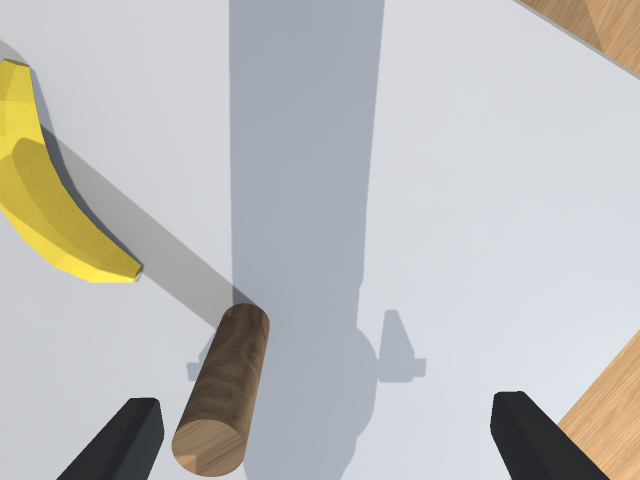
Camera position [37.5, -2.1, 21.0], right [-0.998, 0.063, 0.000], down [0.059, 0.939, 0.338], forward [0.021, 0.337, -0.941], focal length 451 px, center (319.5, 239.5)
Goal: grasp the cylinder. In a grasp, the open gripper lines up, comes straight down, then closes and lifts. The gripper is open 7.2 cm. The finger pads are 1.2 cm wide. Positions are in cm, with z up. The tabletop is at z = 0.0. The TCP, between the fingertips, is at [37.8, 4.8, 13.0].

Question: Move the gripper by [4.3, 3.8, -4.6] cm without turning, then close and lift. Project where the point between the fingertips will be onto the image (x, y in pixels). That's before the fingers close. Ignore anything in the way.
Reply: [206, 416]

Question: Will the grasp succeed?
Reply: No

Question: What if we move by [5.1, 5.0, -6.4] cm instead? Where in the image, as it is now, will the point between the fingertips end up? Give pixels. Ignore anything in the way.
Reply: [201, 410]

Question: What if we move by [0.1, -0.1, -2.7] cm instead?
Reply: [319, 341]
